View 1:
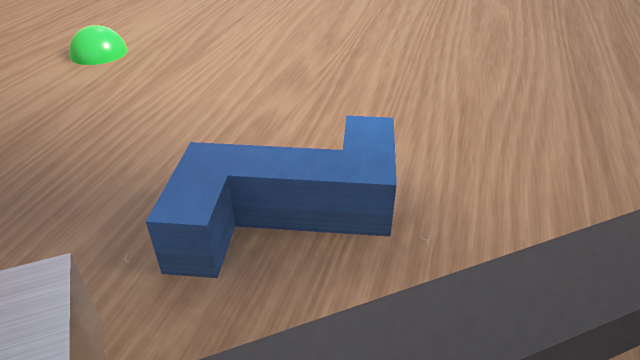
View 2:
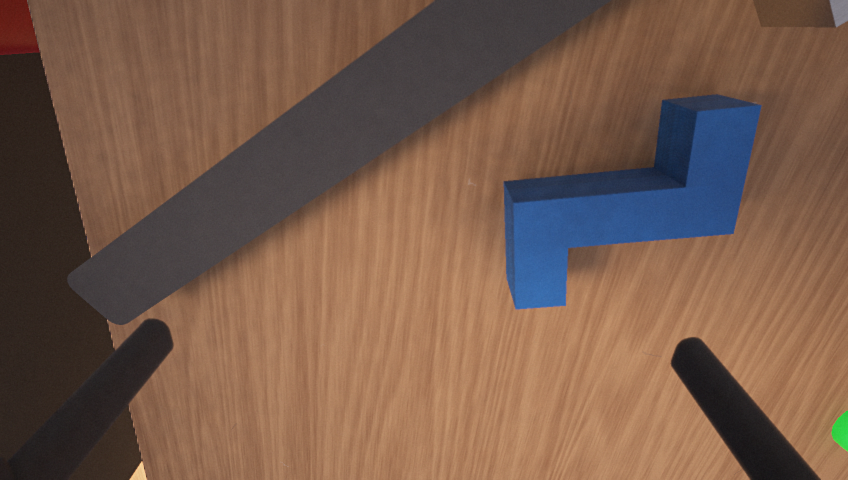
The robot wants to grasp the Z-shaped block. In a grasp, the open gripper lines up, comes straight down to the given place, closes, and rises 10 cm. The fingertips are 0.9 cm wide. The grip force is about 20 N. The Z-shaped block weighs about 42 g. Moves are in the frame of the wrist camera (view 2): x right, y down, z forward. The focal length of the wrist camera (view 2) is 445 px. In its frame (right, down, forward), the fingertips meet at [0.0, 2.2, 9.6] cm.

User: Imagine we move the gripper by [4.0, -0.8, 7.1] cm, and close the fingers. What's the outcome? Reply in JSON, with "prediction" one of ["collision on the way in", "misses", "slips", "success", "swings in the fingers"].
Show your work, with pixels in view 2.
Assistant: Open fingertips: [388, 271] and [673, 281]
Their height above the table: 1.1 cm
Way in: clear.
The fingers overlap it by 1.1 cm from their tips.
Width at the pads: 1.7 cm
Once gripped, the pads press on it about 5° from head-on.
Weight: about 42 g
Center of mass: [612, 206], 3.8 cm horizontally from the middle of where it's gripped
The pads can hold that.
Answer: {"prediction": "success"}

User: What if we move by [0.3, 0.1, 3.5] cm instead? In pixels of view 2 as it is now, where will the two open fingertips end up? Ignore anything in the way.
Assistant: [251, 309] and [614, 322]

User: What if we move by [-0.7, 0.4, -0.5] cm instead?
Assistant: [127, 355] and [647, 373]
